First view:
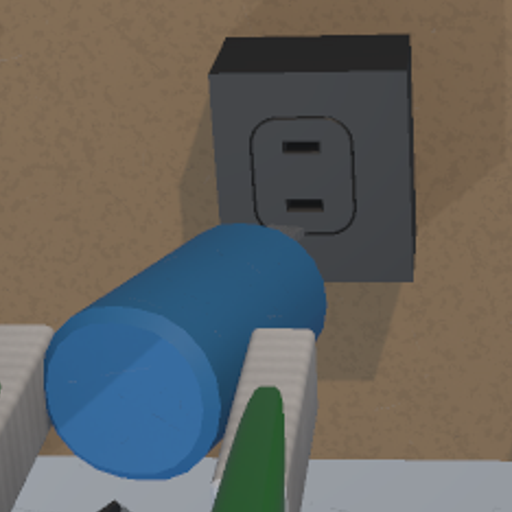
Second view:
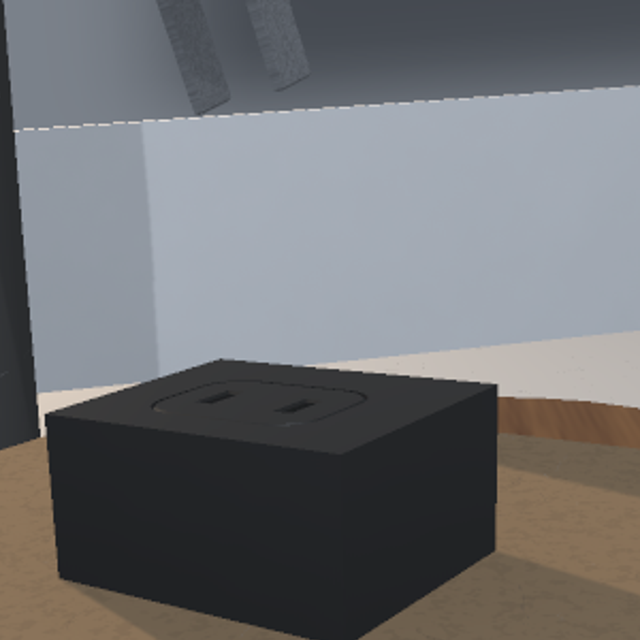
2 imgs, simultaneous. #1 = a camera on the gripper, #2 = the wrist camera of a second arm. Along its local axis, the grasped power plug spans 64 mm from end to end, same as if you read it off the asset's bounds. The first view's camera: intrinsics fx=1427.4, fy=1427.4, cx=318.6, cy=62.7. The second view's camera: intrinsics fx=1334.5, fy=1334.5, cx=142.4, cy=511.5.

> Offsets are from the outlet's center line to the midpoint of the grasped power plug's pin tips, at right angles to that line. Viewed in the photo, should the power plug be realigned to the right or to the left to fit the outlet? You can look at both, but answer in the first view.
Left

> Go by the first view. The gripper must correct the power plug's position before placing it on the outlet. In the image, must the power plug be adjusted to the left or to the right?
To the left

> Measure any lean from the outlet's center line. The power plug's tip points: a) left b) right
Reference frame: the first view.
b

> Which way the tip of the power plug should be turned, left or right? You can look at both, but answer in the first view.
It should be turned to the left.

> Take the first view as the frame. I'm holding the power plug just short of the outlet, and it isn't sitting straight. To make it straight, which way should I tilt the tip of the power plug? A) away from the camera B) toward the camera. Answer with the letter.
B

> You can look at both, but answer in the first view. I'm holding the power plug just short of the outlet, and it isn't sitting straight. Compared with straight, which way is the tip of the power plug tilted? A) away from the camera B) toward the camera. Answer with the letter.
A
